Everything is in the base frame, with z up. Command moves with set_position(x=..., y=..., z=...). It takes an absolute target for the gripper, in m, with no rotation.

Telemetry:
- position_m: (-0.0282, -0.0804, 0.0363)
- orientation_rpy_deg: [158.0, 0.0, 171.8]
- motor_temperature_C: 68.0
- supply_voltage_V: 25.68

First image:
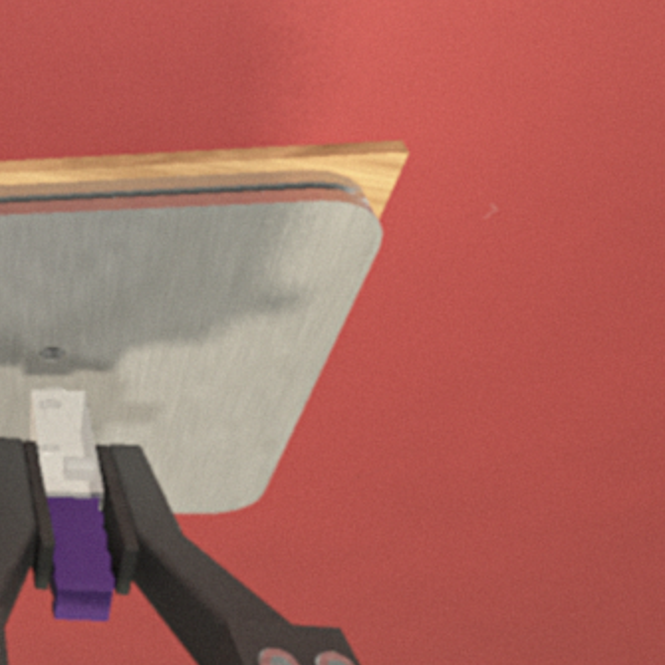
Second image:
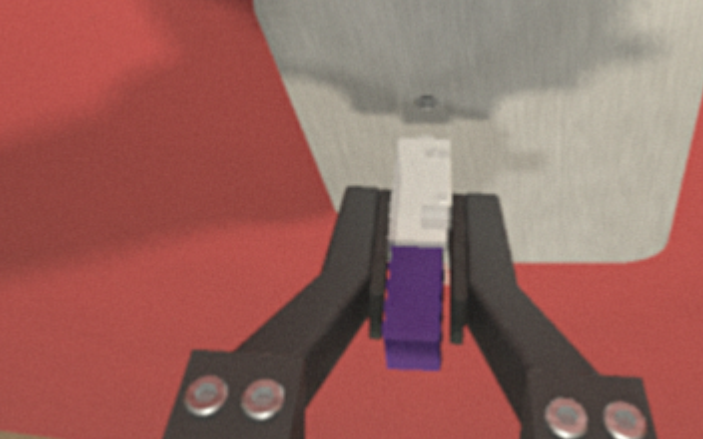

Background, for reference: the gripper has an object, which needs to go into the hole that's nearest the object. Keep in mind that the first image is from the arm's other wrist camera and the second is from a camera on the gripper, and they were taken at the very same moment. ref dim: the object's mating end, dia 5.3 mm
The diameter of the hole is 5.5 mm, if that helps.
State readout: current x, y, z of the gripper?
(-0.0282, -0.0804, 0.0363)
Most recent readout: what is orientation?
[158.0, 0.0, 171.8]
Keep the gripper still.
set_position(x=-0.0282, y=-0.0804, z=0.0363)
